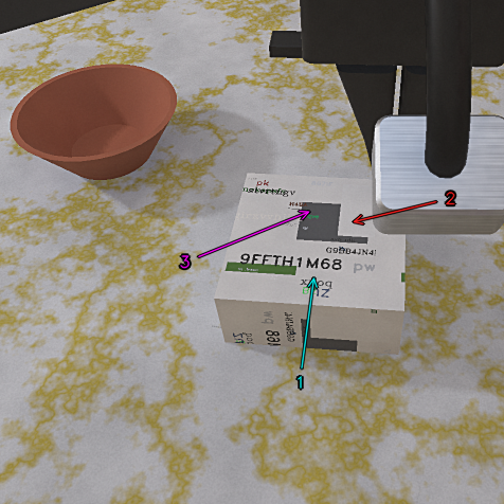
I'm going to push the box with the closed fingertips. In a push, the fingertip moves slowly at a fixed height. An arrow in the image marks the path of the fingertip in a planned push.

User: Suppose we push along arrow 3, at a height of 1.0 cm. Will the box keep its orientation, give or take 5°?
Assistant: No.
